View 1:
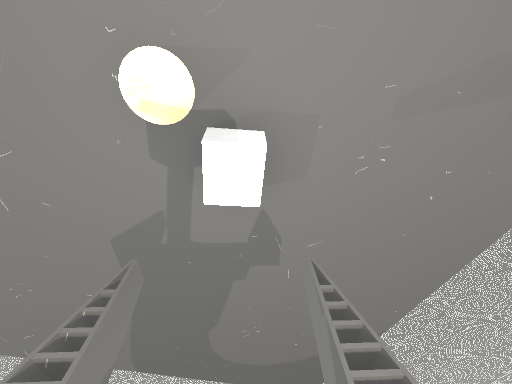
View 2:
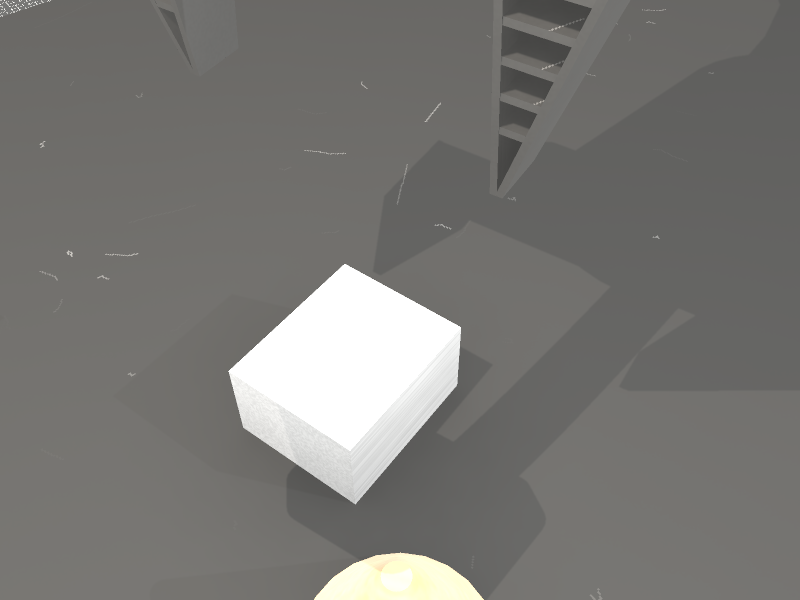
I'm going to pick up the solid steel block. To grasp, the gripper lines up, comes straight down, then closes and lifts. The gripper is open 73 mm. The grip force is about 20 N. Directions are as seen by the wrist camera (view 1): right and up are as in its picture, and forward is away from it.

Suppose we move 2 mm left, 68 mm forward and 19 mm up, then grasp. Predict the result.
The fingers miss it, and close on air.
